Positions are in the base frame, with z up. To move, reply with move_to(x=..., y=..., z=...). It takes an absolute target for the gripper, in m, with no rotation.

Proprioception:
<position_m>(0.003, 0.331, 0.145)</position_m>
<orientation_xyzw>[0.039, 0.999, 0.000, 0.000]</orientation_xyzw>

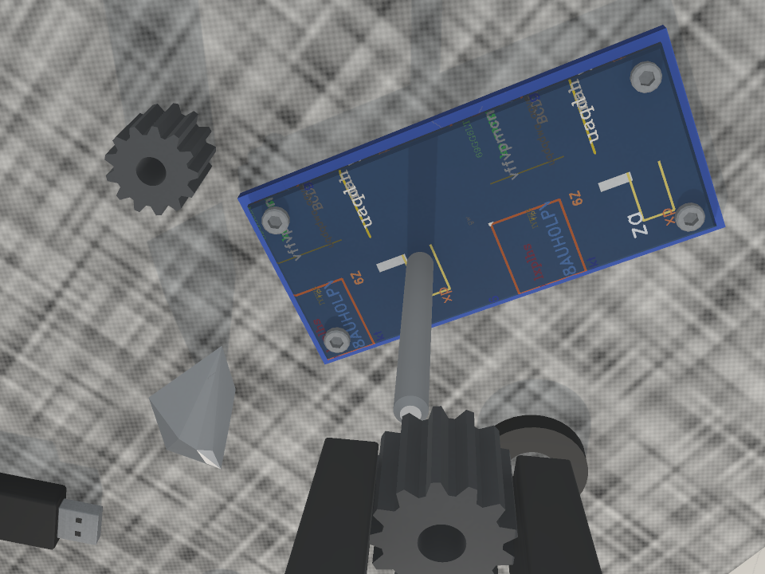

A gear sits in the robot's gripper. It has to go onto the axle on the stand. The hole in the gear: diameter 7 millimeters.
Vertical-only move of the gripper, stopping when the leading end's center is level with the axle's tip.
move_to(x=0.003, y=0.331, z=0.121)
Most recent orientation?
[0.039, 0.999, 0.000, 0.000]
